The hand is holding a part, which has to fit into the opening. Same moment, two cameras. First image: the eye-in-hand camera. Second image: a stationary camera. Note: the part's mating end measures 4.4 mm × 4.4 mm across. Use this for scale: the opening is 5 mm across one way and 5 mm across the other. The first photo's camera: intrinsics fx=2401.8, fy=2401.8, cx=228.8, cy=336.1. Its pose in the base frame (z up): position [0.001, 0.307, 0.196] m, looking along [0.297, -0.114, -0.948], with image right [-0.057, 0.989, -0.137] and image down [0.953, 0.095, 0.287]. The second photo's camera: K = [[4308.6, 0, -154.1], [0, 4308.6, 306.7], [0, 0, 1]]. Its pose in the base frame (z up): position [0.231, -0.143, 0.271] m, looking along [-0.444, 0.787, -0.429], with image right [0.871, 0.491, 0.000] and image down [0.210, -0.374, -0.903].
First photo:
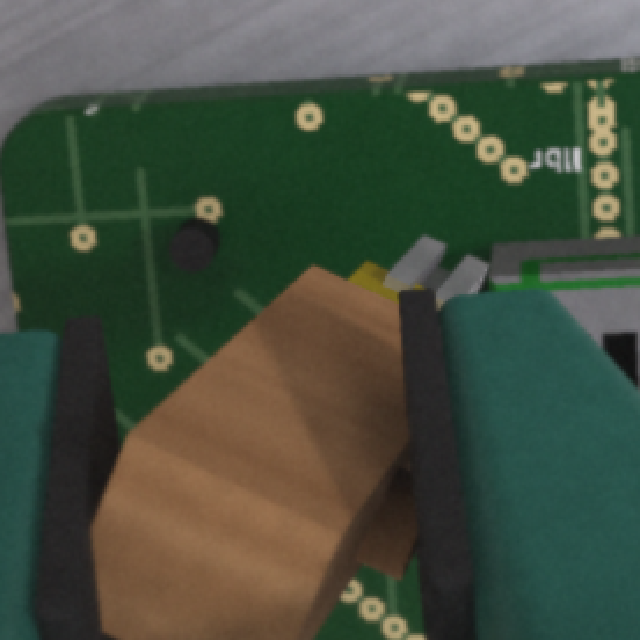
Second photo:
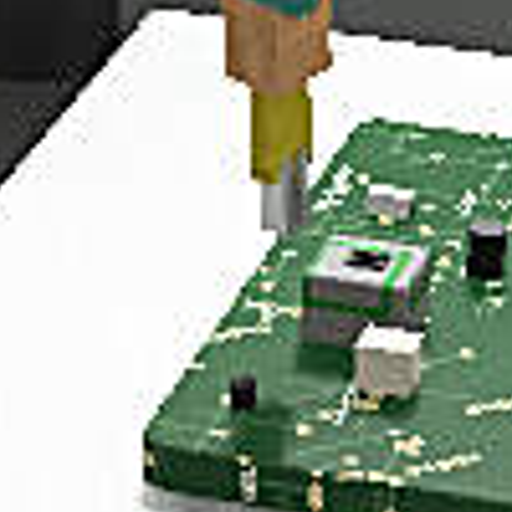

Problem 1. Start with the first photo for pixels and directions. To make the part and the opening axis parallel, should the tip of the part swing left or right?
left
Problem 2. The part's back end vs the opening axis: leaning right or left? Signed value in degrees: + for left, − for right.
8
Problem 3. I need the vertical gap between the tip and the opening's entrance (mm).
7 mm
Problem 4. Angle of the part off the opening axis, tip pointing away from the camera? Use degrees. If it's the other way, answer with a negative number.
1
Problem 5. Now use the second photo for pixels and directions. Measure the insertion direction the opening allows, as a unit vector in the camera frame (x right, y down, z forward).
[0.00, 0.90, 0.43]
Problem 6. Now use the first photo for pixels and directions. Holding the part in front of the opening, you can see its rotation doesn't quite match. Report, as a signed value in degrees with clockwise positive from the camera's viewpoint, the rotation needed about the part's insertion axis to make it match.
-26 degrees
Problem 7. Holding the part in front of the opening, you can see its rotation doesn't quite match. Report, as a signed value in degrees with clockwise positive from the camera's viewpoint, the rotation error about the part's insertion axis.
+26 degrees
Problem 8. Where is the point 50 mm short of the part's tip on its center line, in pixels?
[215, 551]
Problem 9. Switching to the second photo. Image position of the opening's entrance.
[368, 260]
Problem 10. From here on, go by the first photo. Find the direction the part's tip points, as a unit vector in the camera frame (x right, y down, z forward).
[0.28, -0.25, 0.93]
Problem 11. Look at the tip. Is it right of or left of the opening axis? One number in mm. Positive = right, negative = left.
-10
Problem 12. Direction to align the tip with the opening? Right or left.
right
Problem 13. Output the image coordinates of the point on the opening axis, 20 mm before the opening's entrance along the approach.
[601, 478]
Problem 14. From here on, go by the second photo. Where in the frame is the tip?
[284, 227]
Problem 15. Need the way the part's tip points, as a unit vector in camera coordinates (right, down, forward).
[0.09, 0.85, 0.53]
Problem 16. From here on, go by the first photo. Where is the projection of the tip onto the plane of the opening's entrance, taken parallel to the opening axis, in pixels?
[449, 251]
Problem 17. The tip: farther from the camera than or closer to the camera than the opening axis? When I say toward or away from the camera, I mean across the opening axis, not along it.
closer
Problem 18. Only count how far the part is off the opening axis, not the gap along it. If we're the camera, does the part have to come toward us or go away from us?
away from us
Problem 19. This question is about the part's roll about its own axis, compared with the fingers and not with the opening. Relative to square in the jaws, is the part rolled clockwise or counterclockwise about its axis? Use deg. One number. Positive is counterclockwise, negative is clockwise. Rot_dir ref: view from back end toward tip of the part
-27
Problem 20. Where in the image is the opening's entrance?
[598, 371]
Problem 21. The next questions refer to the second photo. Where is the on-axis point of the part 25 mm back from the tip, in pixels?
[277, 48]
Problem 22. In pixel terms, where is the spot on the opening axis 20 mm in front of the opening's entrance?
[376, 112]
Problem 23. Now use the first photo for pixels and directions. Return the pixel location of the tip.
[443, 280]
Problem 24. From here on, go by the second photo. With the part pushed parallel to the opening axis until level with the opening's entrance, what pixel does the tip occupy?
[282, 279]
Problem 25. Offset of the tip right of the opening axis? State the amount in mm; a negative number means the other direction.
-10
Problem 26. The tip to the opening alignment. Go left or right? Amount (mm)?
right, 10 mm
